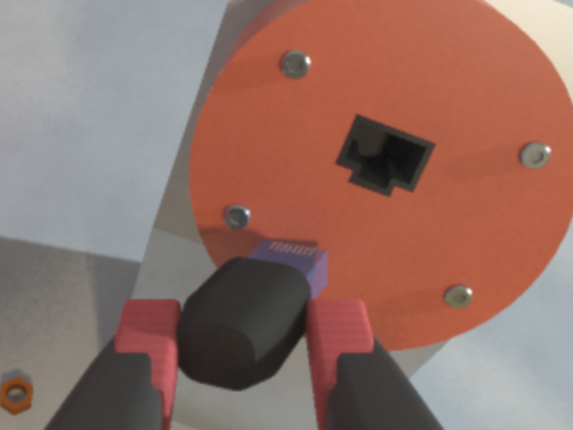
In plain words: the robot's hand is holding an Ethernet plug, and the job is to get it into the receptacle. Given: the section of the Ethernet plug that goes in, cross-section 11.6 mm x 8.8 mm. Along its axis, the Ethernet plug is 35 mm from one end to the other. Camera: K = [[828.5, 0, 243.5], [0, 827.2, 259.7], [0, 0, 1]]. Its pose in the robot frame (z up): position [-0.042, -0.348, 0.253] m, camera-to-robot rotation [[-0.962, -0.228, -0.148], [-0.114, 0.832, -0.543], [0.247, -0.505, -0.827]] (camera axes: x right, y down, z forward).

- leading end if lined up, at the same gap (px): (386, 159)
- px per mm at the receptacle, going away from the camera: 5.7
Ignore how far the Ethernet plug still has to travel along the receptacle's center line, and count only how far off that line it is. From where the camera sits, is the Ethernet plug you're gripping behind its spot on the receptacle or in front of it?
Behind
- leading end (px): (295, 261)
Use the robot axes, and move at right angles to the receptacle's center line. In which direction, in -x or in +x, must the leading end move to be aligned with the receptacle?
-x
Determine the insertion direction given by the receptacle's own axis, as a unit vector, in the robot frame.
[-0.11, -0.85, -0.51]
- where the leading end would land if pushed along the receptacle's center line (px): (296, 254)
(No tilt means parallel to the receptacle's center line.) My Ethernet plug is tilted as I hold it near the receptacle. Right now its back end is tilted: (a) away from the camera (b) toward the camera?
b
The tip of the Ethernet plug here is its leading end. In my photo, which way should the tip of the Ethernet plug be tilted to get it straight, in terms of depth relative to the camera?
Toward the camera
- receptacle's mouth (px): (385, 153)
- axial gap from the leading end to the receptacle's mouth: 3 mm
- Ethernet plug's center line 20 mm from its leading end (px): (253, 310)
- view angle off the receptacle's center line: 18 degrees
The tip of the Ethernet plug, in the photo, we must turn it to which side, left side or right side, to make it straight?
left
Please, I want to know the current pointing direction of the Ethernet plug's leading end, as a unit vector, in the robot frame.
[-0.40, -0.82, -0.41]
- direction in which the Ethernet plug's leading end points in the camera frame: [0.38, -0.38, 0.84]
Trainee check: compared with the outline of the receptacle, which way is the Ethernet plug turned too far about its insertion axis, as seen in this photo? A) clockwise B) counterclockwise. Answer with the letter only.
B
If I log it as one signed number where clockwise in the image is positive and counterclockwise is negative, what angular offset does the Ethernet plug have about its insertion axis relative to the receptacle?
-20°
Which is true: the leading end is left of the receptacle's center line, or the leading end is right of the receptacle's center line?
left
